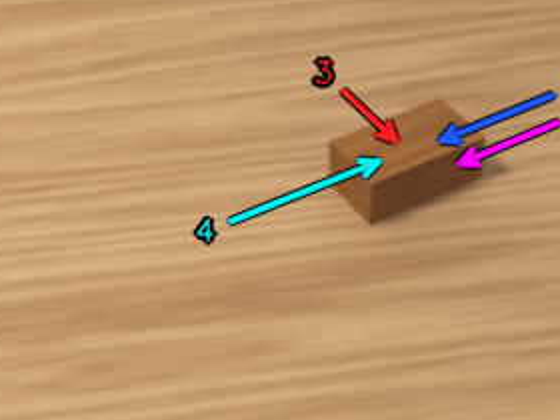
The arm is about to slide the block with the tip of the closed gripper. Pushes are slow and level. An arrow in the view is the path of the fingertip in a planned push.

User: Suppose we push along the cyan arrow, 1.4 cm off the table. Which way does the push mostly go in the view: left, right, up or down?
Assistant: right

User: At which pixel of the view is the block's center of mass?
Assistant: (406, 160)

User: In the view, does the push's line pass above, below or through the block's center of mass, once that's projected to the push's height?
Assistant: Through it

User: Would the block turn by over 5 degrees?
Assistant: No.
